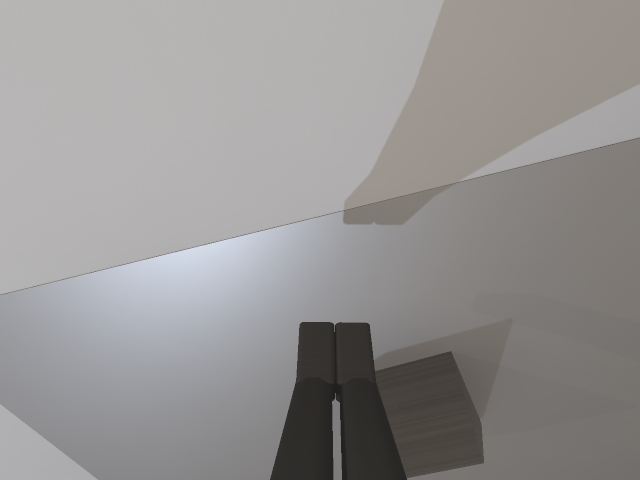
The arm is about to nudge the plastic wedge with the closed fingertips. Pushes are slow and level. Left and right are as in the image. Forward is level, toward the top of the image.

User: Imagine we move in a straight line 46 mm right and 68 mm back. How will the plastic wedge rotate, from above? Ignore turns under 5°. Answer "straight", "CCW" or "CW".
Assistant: CW

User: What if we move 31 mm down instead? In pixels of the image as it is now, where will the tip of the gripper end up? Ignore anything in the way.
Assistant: (332, 258)

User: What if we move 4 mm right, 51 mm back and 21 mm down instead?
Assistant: (340, 379)

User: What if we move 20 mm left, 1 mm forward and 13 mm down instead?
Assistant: (265, 294)

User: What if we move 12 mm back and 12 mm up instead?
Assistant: (334, 398)

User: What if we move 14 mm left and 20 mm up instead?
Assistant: (275, 397)

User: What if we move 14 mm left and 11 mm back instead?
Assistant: (282, 357)
